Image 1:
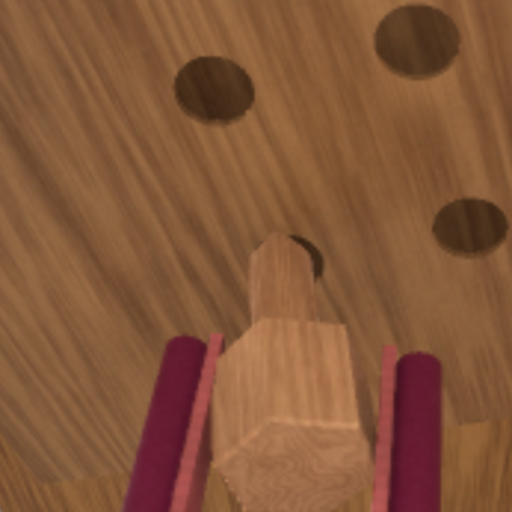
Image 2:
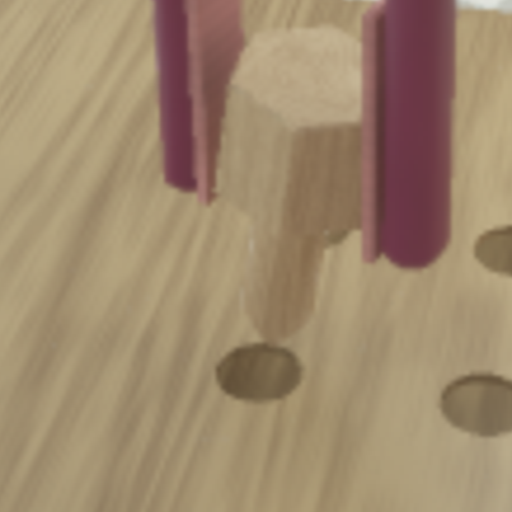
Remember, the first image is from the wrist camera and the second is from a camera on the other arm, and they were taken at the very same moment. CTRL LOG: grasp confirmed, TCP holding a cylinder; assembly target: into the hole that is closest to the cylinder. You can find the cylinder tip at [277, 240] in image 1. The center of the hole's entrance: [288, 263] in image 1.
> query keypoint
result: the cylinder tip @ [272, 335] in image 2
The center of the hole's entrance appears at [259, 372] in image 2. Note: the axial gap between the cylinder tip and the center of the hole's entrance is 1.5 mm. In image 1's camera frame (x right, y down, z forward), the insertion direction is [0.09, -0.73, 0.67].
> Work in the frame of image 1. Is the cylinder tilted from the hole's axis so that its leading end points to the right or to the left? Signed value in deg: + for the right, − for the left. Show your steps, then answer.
Leading end at [277, 240]
30 mm back along its center line: [290, 377]
If it were straight, that would be at [251, 374]
The difference has a component of 38.7 px to the right
At about 7.16 px/mm, that's 38.7 / 7.16 = 5.4 mm
Its rear end leans asin(5.4 / 30) = 10° that way, so its leading end points to the left
So: -10
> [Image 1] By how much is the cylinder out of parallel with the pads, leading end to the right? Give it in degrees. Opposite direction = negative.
-10
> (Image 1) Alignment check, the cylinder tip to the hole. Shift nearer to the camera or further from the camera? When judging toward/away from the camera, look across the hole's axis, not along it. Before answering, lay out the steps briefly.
Image 1: leading end at [277, 240], hole at [288, 263]
Image 2: leading end at [272, 335], hole at [259, 372]
Let g be the gap along the axis, d the offset away from image 1's camera, and s the offset to the right in image 1
s ≈ -2.4 mm
In image 1 it looks -3.3 mm out along the axis: 0.64 g + 0.77 d + 0.01 s = -3.3
In image 2 it looks 4.9 mm out along the axis: 0.75 g - 0.49 d - 0.44 s = 4.9
Solving: g = 1.5 mm, d = -5.5 mm
So: further
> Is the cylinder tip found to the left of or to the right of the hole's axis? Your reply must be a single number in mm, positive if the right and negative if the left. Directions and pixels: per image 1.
-2.4
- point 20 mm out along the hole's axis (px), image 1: [273, 347]
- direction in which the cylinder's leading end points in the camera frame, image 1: [-0.09, -0.75, 0.65]
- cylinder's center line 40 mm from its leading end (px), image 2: [309, 115]
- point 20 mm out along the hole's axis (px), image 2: [255, 255]
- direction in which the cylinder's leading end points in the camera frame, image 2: [-0.10, 0.80, 0.59]
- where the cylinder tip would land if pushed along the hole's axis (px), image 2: [272, 344]
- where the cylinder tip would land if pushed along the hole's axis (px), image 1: [278, 234]
